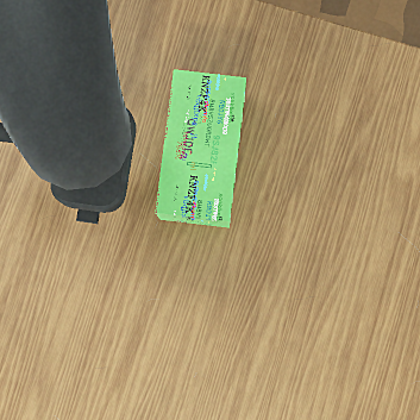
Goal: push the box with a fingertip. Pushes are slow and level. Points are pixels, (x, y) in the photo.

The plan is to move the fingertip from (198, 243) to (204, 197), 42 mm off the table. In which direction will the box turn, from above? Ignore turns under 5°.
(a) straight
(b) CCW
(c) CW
a
